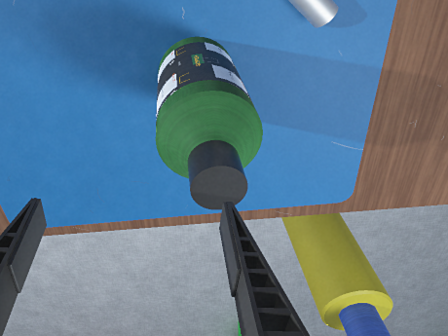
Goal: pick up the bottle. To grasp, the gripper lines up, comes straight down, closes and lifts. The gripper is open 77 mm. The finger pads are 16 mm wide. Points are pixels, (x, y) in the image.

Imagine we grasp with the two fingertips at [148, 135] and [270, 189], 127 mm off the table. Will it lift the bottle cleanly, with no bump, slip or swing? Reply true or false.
true
